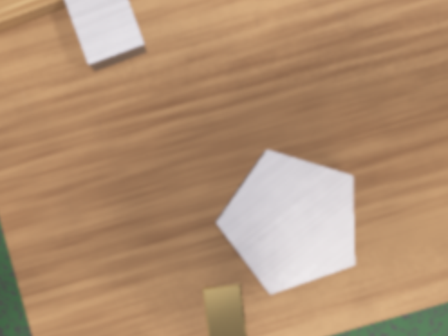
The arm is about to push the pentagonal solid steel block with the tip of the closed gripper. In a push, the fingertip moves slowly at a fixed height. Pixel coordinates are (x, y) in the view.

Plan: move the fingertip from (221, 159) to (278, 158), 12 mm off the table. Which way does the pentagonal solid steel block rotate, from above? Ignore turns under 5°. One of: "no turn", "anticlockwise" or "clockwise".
clockwise
